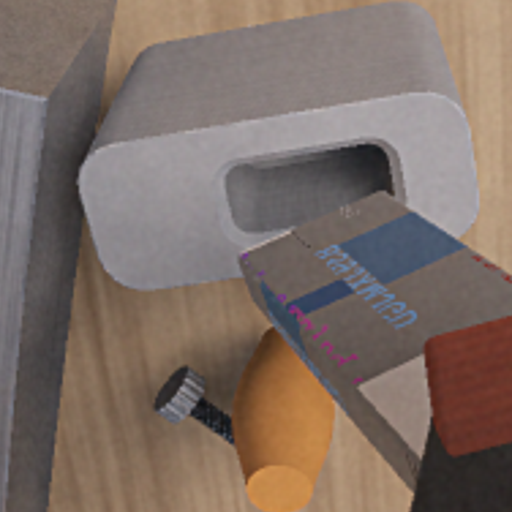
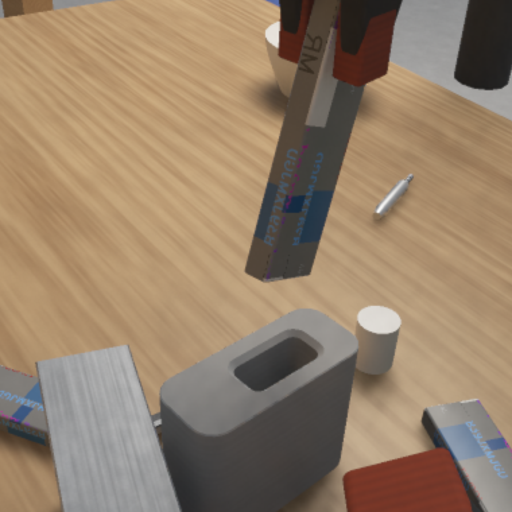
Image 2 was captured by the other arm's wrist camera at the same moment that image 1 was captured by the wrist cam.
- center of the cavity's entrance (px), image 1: [309, 194]
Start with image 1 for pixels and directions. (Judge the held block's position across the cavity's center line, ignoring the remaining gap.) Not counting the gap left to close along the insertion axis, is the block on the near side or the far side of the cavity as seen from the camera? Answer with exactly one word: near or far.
near
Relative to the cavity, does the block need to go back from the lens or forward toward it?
Back from the lens, 5.7 mm.
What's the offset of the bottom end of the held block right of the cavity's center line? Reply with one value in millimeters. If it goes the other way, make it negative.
1.8
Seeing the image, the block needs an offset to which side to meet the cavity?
The left
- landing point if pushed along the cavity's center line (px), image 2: [272, 346]
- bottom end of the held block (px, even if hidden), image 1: [319, 246]
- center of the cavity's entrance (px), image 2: [276, 358]
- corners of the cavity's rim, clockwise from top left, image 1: [219, 172], [386, 144], [398, 215], [235, 241]
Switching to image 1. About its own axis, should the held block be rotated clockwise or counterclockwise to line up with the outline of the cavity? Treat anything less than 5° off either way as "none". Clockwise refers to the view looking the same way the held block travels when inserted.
clockwise
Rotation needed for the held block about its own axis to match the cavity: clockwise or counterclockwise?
clockwise
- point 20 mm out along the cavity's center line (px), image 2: [280, 312]
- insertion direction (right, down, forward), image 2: [-0.05, 0.78, 0.62]
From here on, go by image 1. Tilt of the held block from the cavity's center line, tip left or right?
left
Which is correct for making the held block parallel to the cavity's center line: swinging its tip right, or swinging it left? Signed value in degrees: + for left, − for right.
-19
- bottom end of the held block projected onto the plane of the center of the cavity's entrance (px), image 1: [320, 164]
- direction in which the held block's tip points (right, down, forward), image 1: [-0.34, -0.17, 0.93]
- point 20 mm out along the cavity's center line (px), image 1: [307, 247]
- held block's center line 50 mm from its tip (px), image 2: [321, 116]
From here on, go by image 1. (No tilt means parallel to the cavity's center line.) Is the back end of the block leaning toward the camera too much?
Yes
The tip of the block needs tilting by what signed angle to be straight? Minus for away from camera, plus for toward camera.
+10°
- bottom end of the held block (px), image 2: [277, 274]
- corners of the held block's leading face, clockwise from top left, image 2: [244, 272], [290, 266], [309, 275], [264, 282]
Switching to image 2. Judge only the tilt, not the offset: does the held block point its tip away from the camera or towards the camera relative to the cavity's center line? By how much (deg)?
towards, 19°
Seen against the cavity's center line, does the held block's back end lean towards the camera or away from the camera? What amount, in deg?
away, 19°
